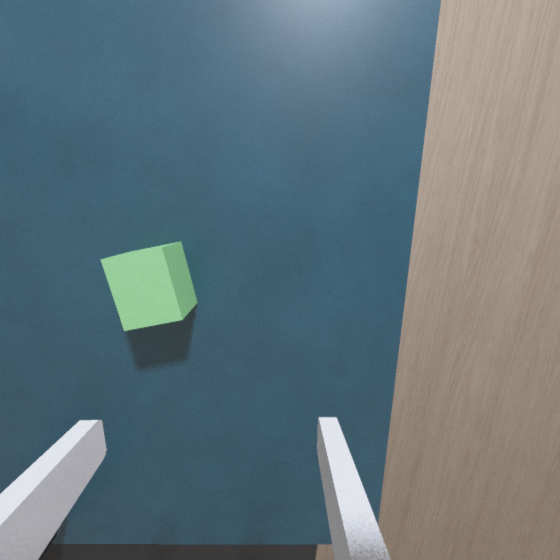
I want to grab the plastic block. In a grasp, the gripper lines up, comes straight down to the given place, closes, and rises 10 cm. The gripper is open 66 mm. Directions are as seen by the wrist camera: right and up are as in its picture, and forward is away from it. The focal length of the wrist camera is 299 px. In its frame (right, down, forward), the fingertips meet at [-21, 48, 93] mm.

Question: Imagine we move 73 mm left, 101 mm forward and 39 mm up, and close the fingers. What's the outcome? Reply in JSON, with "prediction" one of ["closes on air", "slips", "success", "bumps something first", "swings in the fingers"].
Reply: {"prediction": "closes on air"}
